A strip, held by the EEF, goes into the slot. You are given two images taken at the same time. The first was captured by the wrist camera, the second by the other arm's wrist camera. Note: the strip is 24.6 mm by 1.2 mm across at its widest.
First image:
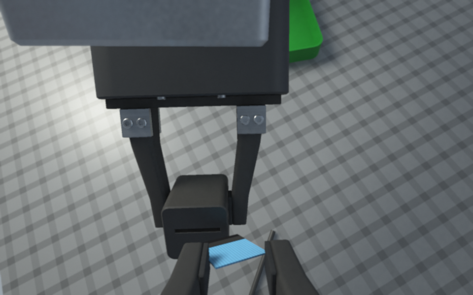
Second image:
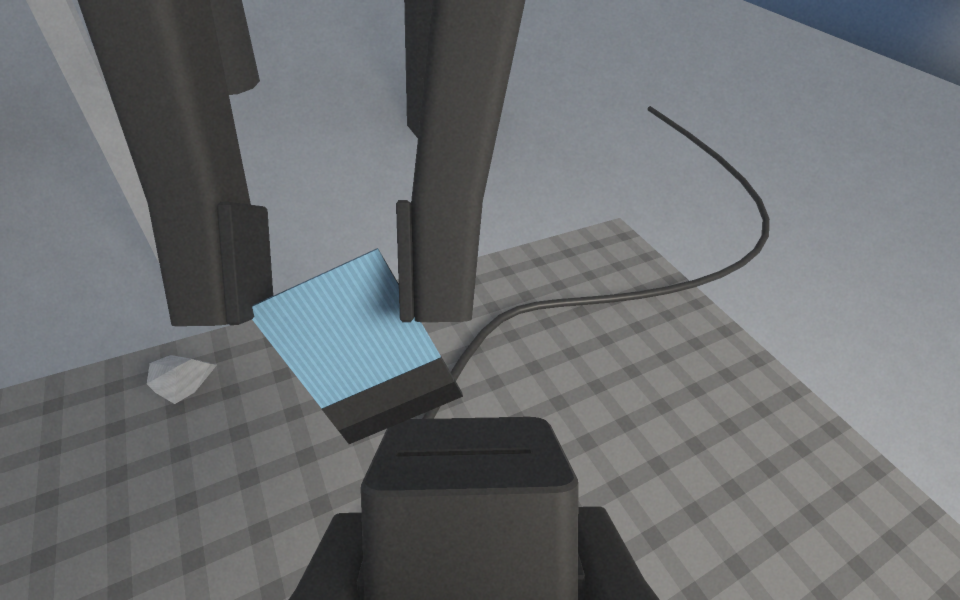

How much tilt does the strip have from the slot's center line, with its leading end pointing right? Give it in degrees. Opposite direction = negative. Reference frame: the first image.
-19
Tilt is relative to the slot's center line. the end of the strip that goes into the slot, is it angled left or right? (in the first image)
left
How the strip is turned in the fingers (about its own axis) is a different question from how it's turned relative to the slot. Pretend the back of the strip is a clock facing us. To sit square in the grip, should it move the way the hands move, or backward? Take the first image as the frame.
It should move the way the hands move, 5°.
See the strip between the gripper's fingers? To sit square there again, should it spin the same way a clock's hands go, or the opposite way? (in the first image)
It should spin the same way as a clock's hands, by 5°.
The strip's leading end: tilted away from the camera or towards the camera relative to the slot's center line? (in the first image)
away
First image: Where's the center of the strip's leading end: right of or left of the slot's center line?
right
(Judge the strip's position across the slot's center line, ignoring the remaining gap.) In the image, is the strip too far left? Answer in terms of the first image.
No
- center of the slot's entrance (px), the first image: (197, 230)
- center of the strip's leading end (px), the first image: (217, 240)
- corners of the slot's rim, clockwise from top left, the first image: (174, 229), (220, 228), (220, 231), (175, 233)
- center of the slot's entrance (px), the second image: (464, 451)
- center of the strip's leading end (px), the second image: (405, 418)
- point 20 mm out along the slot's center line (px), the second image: (462, 349)
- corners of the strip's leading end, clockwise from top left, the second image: (349, 440), (462, 392), (463, 396), (348, 444)
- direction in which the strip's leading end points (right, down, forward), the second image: [0.39, 0.79, 0.46]
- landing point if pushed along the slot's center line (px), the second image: (406, 449)
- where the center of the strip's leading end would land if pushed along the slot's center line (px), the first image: (217, 232)
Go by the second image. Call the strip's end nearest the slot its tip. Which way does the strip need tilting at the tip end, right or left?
Left
